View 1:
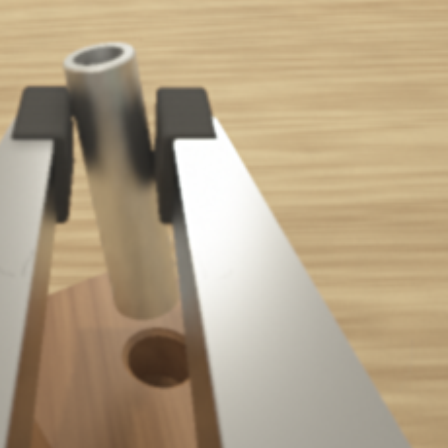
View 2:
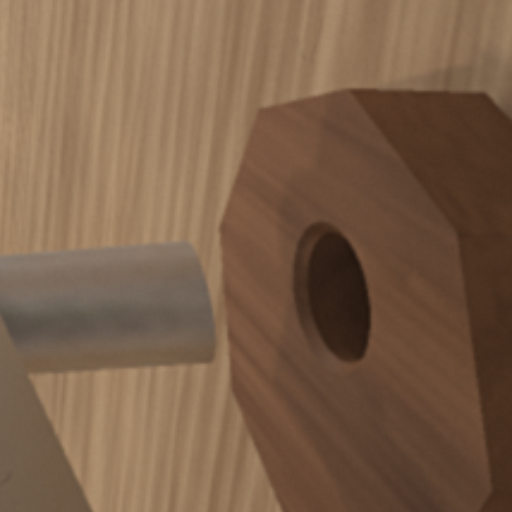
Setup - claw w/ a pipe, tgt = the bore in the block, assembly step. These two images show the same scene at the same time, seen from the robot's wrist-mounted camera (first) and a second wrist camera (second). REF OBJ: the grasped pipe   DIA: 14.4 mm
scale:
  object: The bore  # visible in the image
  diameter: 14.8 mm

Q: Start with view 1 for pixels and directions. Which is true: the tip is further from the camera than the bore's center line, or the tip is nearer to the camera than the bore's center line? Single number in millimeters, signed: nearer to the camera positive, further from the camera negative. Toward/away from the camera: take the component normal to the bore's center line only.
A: -3

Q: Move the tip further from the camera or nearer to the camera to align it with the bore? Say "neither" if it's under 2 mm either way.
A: Nearer

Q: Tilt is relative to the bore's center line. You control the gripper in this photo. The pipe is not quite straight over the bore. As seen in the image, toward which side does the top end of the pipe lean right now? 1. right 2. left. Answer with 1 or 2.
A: 2

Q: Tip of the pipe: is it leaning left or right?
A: Right.

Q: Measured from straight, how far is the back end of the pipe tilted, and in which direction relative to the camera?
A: 4°, away from the camera

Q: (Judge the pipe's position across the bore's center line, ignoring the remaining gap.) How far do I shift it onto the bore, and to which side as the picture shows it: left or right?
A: 3 mm to the right
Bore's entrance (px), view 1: (160, 356)
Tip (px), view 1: (146, 297)
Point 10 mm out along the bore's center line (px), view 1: (161, 322)
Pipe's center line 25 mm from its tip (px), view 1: (126, 198)
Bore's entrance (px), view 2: (328, 296)
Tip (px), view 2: (197, 300)
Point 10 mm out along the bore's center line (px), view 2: (245, 293)
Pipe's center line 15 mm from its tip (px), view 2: (73, 309)
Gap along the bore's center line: 14 mm
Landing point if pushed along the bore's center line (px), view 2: (311, 304)
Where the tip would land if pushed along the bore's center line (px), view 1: (145, 345)

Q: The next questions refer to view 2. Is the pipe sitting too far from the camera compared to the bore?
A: Yes
